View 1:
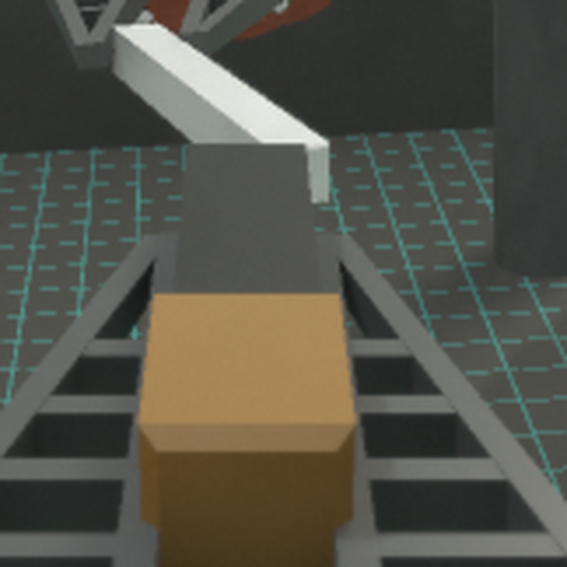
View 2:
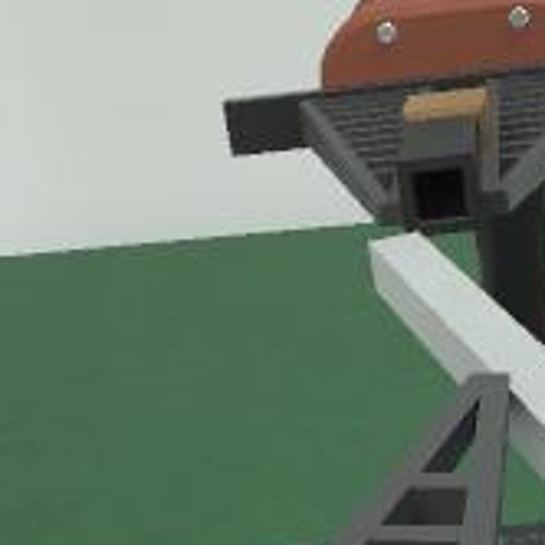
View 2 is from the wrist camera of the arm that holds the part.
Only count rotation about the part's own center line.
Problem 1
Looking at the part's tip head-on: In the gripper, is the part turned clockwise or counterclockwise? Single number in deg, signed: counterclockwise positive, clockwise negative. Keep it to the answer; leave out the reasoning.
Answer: -7
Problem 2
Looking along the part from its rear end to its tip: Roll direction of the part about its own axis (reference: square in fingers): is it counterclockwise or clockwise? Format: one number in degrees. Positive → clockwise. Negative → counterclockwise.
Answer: -7
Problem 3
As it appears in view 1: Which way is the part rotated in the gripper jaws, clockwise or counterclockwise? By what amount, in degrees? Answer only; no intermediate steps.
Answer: 7° clockwise
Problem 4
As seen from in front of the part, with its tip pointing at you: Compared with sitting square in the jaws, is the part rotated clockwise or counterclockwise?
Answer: Clockwise
